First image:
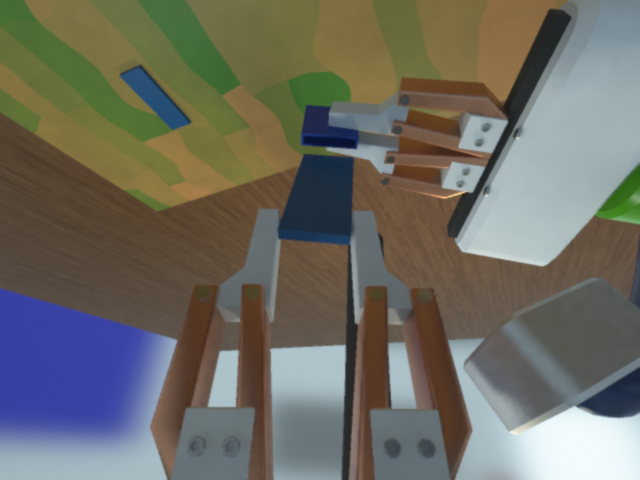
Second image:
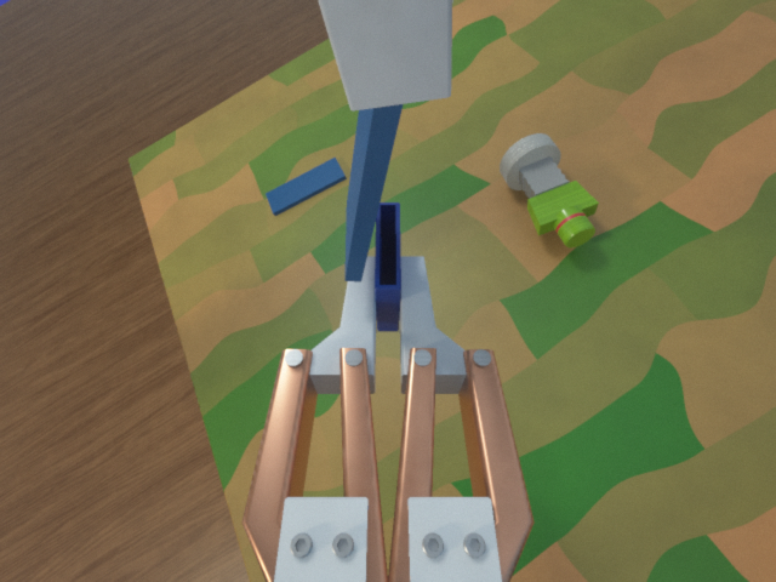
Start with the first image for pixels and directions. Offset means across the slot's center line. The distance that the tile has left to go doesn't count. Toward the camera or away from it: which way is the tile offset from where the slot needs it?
Away
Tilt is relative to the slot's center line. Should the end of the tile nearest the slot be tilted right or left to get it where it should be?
left
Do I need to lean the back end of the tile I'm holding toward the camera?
No.
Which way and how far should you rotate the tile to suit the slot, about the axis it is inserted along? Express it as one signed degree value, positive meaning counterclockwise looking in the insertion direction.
-2°
